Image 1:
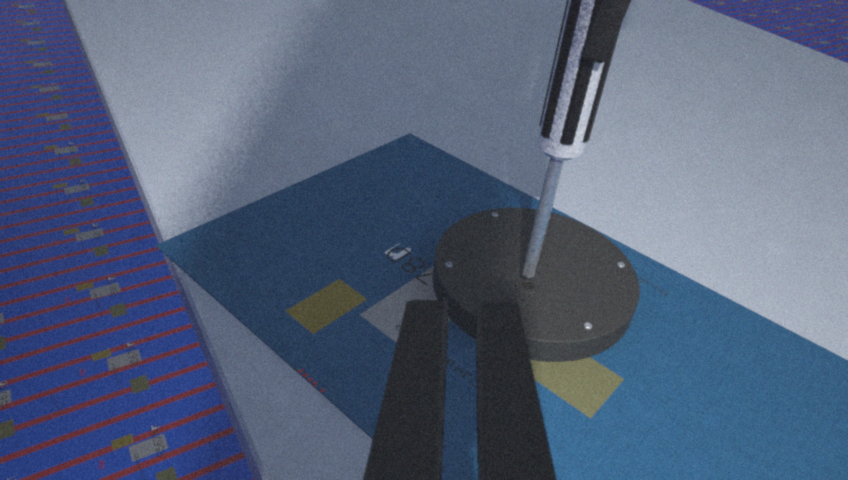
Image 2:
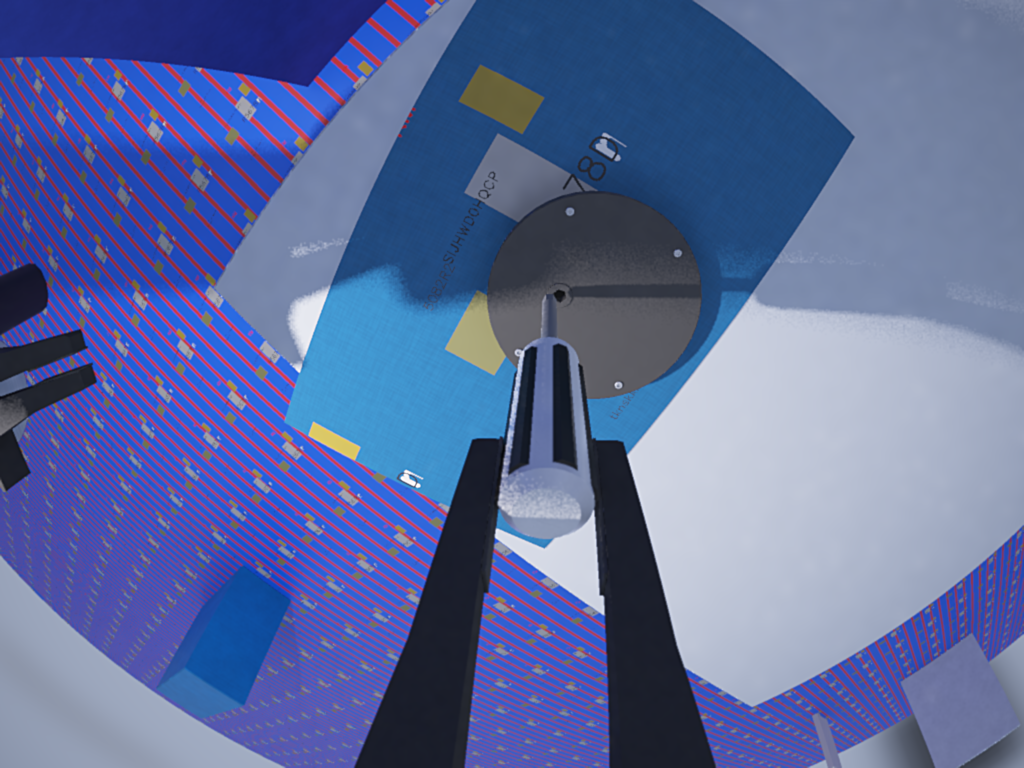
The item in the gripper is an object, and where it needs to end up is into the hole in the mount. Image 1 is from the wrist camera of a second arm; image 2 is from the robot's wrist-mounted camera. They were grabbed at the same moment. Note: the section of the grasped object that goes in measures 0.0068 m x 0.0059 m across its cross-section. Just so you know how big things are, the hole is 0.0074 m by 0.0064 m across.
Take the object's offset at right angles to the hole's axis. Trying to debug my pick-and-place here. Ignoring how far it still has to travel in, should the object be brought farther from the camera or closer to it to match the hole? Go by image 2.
Farther
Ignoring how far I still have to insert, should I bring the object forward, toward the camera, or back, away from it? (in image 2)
I should bring it back.
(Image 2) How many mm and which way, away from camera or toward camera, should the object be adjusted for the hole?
1.9 mm away from the camera.
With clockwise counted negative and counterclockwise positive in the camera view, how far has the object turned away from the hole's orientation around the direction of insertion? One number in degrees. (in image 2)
+19.0°
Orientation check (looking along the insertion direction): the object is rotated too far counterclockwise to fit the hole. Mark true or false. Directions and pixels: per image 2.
True
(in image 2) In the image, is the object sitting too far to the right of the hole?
No
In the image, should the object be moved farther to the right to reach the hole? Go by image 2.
Yes
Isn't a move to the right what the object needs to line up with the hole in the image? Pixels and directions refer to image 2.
Yes
